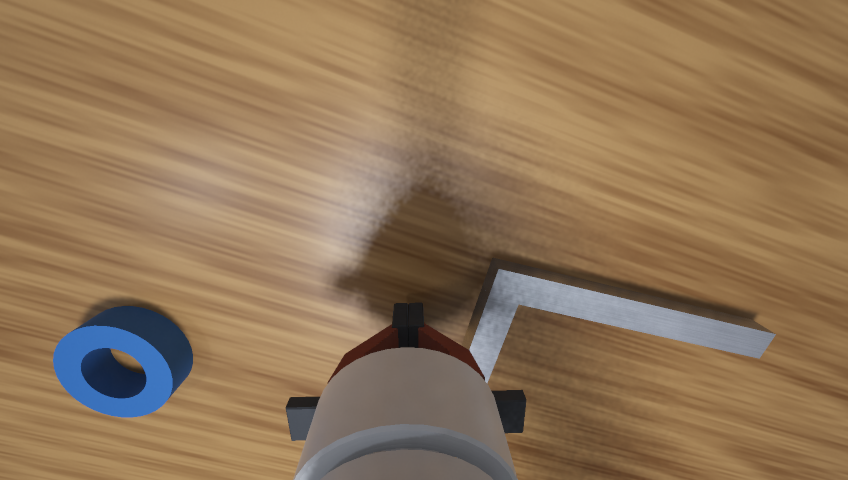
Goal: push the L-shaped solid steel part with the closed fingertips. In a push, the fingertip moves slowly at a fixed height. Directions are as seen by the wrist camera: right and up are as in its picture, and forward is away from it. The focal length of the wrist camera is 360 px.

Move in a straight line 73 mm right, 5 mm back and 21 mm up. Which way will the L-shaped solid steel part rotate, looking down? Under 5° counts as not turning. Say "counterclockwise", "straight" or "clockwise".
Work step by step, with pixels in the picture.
The push goes from [409, 324] to [548, 286].
In the picture, it goes mostly right.
The center of mass is at [582, 321].
The push's line passes above the center of mass.
Pushing right, above the center of mass, turns it clockwise.
Answer: clockwise
